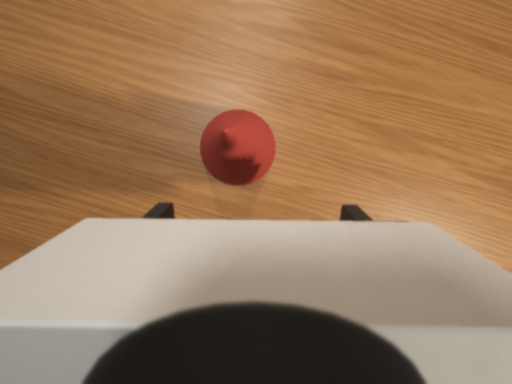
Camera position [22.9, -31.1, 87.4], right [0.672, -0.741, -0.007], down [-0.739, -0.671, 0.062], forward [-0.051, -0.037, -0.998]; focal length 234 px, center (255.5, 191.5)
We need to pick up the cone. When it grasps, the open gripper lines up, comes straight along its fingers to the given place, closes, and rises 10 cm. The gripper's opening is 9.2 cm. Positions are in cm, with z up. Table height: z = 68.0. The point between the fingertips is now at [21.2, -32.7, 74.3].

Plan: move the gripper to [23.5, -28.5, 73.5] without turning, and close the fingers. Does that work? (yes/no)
yes

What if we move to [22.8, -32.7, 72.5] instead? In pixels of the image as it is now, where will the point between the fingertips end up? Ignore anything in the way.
[274, 195]

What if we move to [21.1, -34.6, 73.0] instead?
[279, 237]

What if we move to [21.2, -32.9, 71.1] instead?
[259, 213]
